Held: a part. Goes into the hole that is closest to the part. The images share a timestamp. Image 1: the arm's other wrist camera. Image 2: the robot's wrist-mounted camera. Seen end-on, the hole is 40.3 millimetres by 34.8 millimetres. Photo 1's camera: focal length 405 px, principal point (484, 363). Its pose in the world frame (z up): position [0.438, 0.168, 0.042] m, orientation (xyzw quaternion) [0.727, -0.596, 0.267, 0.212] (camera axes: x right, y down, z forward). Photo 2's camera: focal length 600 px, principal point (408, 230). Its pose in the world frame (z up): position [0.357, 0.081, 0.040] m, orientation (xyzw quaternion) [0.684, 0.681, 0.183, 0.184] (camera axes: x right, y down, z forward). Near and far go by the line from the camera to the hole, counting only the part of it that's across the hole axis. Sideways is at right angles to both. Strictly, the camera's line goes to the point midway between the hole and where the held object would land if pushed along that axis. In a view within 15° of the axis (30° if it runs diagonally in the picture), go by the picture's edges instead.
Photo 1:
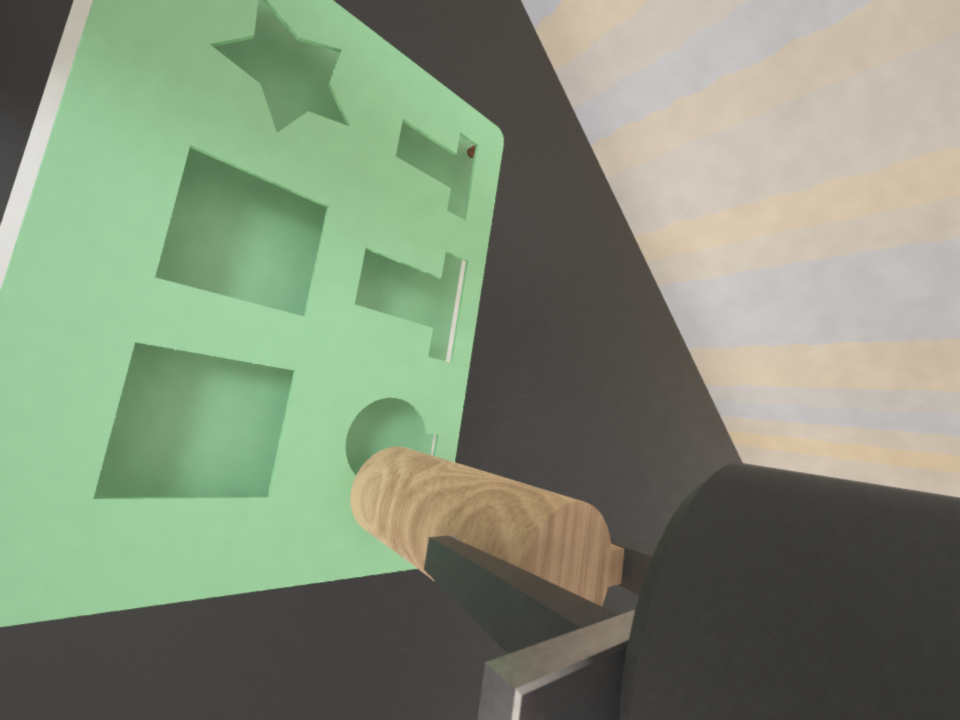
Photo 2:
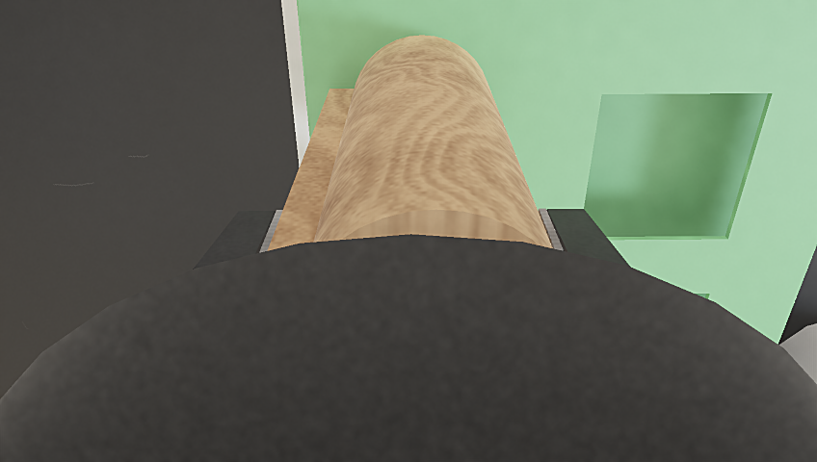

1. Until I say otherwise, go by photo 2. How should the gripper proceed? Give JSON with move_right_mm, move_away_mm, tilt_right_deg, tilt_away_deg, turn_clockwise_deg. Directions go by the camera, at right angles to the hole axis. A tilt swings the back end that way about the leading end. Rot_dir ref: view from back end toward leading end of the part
{"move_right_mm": 3.5, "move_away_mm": 19.1, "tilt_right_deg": 0, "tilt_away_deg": 0, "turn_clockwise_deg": 0}
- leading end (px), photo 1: (392, 490)
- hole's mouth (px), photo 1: (388, 441)
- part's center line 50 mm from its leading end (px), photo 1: (470, 528)
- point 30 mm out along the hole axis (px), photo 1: (429, 454)
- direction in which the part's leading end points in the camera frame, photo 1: [-0.64, 0.01, 0.77]
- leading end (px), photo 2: (421, 105)
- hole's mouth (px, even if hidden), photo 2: (441, 173)
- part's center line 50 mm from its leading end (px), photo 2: (426, 195)
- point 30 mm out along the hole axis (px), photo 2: (447, 229)
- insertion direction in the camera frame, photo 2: [0.00, -0.50, 0.86]
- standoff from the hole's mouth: 0 mm
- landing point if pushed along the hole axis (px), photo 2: (421, 105)
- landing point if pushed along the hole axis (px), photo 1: (392, 490)
